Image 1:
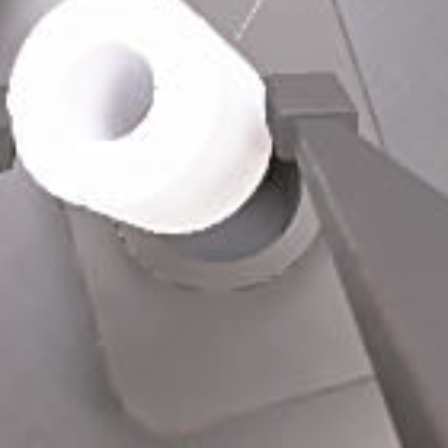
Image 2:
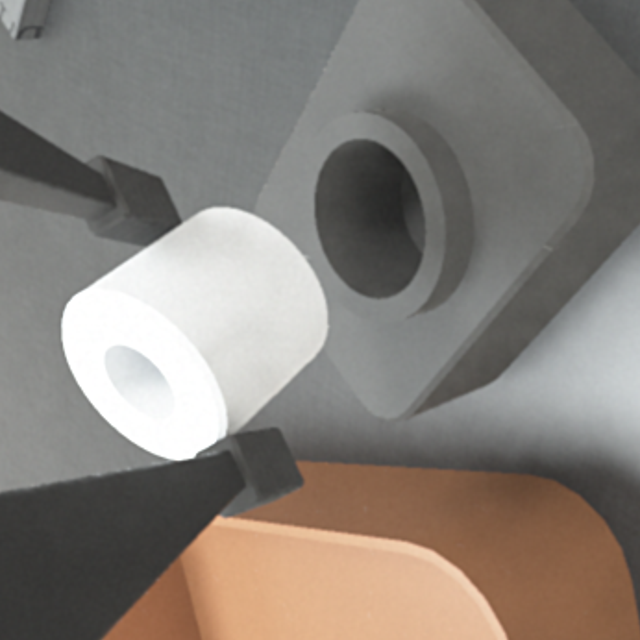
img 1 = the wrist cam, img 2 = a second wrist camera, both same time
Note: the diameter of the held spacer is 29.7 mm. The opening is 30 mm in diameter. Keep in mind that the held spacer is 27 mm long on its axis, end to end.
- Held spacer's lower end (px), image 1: (177, 135)
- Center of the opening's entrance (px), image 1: (217, 178)
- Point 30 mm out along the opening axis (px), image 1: (228, 137)
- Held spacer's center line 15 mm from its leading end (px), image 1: (141, 112)
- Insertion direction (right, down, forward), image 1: [0.02, 0.20, 0.98]
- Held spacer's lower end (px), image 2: (251, 290)
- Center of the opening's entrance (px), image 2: (367, 220)
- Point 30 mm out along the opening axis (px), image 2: (235, 247)
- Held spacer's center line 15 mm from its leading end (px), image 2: (192, 338)
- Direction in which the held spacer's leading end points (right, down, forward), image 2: [0.46, -0.55, 0.70]
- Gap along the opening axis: 30.5 mm
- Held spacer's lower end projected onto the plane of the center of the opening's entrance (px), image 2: (383, 258)
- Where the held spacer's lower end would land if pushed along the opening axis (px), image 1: (174, 177)

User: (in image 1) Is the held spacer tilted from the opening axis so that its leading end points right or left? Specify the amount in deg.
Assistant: Right, 21°

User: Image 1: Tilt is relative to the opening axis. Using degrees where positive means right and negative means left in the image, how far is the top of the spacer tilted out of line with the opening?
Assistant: -21°

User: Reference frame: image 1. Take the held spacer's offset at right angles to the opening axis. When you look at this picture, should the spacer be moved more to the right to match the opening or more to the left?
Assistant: right
